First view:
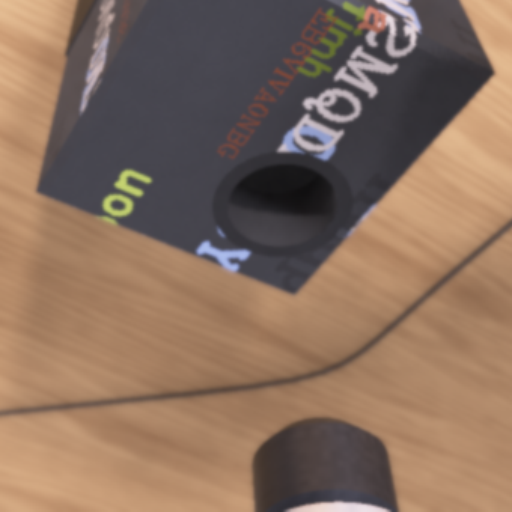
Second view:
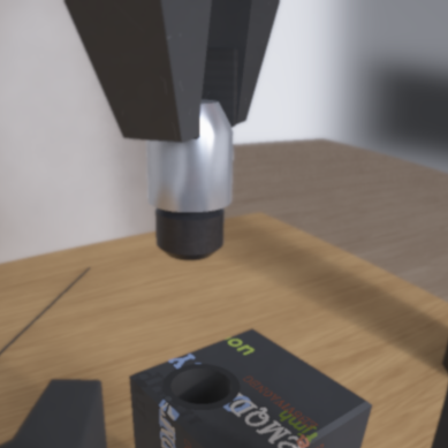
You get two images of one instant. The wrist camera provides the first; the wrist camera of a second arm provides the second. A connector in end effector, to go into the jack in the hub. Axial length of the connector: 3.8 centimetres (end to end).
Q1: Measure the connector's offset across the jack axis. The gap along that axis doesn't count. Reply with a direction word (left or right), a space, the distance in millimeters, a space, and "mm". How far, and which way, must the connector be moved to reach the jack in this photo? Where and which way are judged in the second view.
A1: right 4 mm

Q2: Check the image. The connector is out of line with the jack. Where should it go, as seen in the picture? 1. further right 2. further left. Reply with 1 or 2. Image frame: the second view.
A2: 1

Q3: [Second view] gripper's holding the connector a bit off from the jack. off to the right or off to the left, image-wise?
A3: to the left
